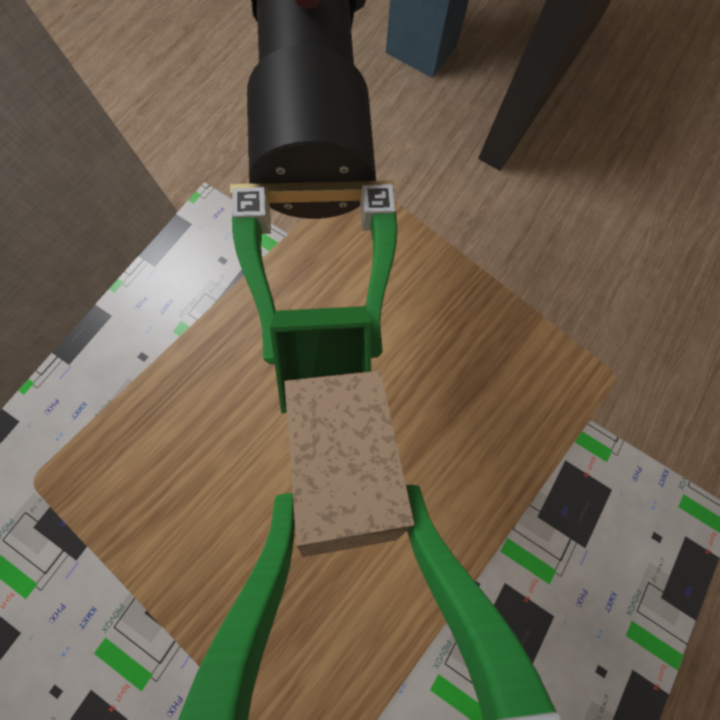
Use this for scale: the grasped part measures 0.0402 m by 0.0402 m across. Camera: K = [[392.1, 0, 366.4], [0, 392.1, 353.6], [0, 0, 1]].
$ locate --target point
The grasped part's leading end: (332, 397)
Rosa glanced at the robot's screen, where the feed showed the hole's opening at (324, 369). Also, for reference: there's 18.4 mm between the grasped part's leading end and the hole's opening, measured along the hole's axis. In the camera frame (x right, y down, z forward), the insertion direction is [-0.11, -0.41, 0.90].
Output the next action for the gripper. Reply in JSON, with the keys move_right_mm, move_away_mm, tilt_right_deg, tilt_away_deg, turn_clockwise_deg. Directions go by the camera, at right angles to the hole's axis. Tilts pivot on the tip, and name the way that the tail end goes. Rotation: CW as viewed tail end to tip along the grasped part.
{"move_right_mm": -3.7, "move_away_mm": -5.1, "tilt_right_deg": -5, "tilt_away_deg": -34, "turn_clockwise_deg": -2}

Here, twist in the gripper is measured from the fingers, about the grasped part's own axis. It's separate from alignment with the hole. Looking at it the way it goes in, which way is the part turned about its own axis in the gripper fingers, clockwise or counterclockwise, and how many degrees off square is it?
2° clockwise

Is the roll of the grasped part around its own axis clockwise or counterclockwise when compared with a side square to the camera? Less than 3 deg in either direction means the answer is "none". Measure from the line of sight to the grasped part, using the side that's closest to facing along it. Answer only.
clockwise

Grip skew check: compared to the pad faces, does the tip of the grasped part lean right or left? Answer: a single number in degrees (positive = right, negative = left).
-5
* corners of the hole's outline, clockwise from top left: (276, 333), (364, 328), (366, 402), (286, 408)
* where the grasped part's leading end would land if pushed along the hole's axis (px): (331, 378)
